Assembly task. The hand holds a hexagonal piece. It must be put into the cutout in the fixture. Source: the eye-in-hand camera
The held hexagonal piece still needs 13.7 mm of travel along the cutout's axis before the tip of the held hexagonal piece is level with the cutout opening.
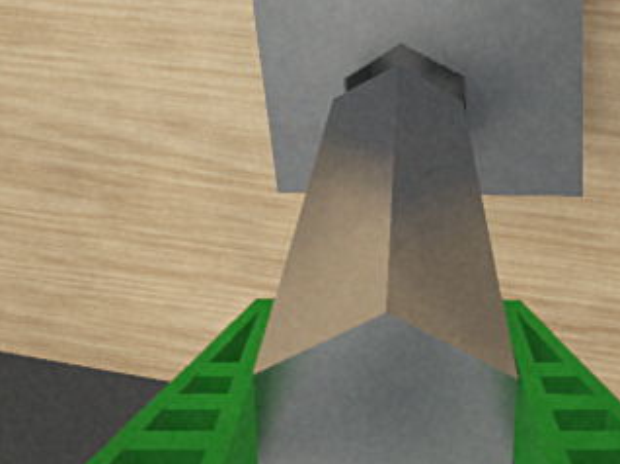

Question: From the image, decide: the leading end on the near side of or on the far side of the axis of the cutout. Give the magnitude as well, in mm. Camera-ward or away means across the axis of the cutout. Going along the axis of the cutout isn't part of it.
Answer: 0 mm
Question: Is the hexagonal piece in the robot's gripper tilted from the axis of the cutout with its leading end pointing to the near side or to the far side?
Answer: Far side
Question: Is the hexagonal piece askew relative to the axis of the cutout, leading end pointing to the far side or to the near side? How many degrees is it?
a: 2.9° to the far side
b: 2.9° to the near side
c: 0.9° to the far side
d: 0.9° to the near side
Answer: a
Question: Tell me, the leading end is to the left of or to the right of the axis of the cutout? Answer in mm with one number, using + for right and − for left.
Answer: 0
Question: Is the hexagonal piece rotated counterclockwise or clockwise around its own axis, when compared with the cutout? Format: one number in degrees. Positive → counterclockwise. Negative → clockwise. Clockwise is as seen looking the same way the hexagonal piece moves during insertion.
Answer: -4.8
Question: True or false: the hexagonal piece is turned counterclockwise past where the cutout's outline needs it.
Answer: False
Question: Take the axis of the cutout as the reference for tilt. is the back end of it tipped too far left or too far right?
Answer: right
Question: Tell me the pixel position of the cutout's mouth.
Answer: (406, 110)
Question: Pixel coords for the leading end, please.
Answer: (397, 134)
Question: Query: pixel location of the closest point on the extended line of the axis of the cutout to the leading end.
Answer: (397, 134)
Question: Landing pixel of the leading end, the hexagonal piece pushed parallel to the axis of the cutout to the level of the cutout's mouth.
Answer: (406, 110)
